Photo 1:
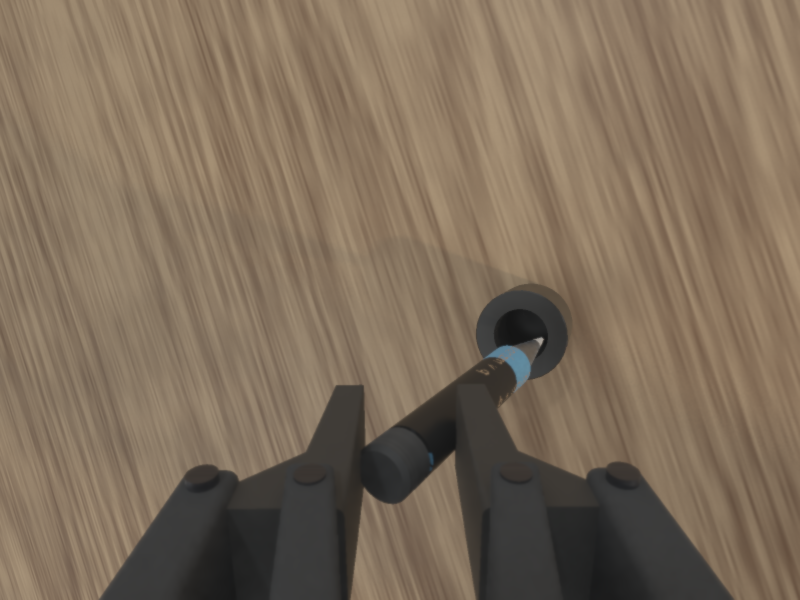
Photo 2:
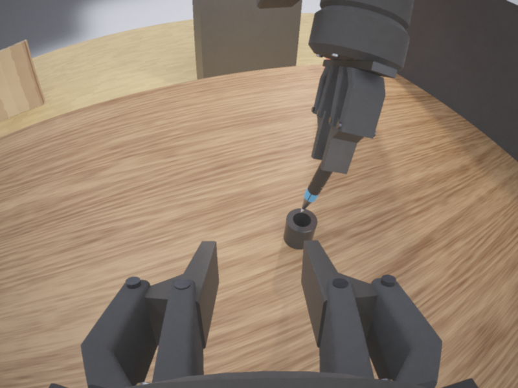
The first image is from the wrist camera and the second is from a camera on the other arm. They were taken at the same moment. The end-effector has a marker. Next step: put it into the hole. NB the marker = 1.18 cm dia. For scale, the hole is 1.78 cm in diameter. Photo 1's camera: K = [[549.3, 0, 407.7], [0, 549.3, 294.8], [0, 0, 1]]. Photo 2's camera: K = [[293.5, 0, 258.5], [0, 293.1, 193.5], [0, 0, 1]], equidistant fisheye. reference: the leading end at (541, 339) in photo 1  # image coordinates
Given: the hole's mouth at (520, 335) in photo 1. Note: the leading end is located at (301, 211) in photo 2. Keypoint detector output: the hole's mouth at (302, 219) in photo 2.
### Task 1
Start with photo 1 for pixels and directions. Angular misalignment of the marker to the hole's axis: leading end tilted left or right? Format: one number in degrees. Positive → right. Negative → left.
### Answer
12.0
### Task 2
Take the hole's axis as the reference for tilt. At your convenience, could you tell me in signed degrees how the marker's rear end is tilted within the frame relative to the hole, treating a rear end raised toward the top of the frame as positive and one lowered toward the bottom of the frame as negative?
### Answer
-6.7°
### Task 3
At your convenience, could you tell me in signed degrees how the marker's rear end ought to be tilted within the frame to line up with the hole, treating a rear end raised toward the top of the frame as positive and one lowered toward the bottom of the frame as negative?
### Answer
+6.7°
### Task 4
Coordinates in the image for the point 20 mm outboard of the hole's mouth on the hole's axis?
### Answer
(510, 346)
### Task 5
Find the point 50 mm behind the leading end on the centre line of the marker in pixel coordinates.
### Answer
(476, 394)
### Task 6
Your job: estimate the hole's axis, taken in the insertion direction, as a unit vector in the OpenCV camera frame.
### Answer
[0.33, -0.10, 0.94]
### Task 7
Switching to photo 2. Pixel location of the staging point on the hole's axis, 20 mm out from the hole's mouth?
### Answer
(305, 205)
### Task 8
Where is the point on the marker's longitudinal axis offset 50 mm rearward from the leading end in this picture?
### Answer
(318, 181)
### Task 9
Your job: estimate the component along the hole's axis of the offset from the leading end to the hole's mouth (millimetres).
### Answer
3.4 mm
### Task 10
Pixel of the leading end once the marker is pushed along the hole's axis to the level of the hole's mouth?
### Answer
(300, 213)
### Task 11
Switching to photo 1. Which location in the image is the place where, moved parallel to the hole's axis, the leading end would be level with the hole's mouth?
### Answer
(542, 337)
